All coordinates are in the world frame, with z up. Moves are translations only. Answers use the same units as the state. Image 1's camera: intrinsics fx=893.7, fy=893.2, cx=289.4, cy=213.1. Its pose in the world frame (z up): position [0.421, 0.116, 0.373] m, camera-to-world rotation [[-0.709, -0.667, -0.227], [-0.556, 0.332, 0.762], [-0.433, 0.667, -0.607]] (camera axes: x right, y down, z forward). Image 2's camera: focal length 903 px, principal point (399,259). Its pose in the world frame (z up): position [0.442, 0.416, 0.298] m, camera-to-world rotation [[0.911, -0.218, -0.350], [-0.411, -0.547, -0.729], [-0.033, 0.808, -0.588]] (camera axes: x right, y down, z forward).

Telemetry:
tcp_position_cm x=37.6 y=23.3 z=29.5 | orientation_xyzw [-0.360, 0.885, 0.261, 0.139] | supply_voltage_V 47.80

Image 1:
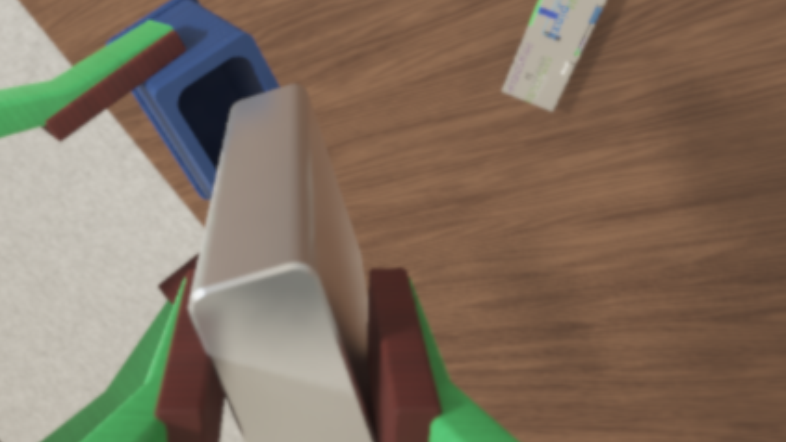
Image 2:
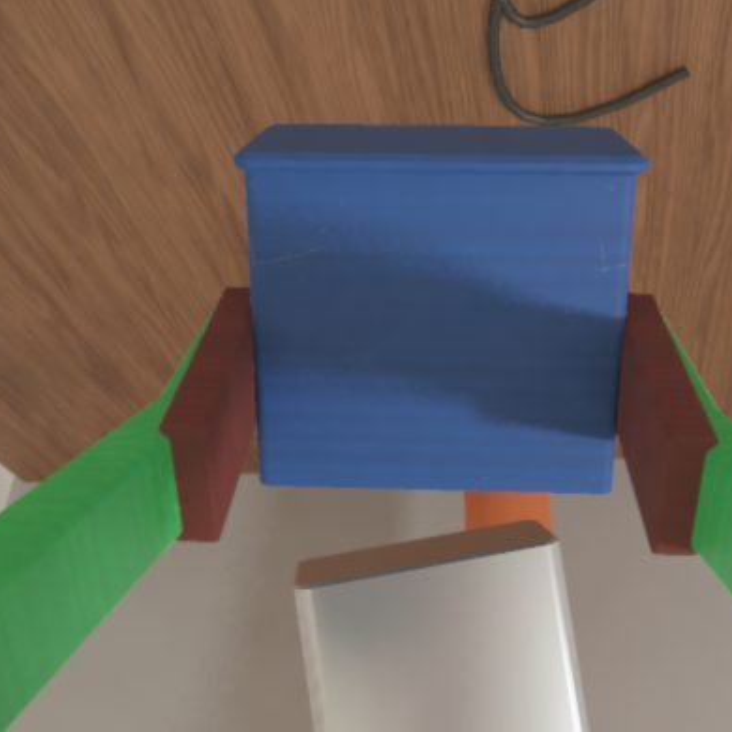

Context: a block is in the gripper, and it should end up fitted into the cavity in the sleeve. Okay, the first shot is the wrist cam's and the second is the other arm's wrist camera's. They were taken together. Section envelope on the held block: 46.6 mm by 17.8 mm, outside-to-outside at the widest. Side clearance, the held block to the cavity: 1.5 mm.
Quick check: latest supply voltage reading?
47.80 V
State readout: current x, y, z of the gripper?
x=37.6 y=23.3 z=29.5
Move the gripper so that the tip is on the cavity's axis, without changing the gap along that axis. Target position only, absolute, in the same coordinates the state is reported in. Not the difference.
x=37.8 y=23.3 z=29.6
